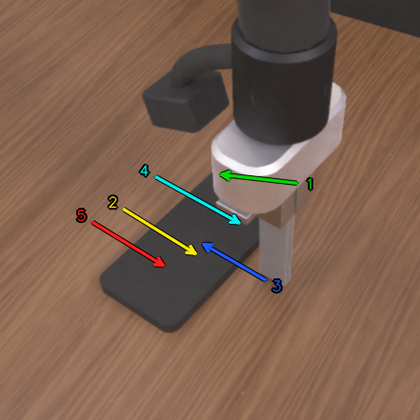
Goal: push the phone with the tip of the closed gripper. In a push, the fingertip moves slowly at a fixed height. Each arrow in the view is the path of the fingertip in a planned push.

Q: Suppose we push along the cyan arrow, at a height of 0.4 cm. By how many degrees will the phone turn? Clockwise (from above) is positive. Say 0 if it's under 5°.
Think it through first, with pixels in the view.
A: The push goes from (156, 177) to (238, 222).
In the view, it goes mostly right.
The center of mass is at (199, 242).
The push's line passes above the center of mass.
Pushing right, above the center of mass, turns it clockwise.
Answer: 34
